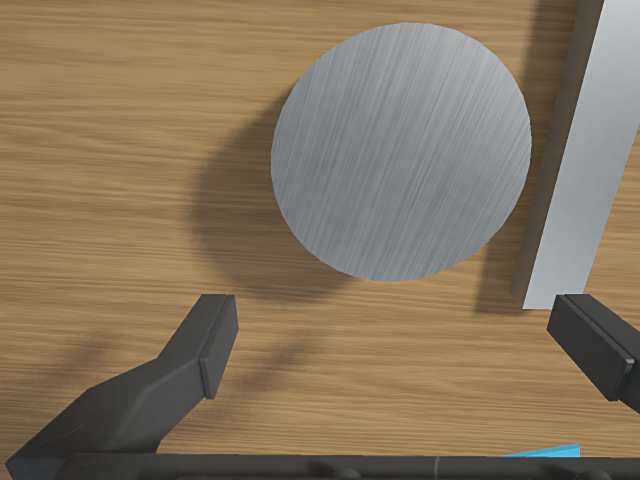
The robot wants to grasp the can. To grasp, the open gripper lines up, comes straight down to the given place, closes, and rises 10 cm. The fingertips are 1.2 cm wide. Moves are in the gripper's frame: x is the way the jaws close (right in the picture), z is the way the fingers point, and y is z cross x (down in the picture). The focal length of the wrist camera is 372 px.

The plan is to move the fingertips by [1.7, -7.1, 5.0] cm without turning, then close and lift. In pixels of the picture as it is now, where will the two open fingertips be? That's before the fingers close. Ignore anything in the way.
[296, 54] and [568, 51]

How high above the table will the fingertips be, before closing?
1.5 cm

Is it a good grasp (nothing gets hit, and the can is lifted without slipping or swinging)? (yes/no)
no
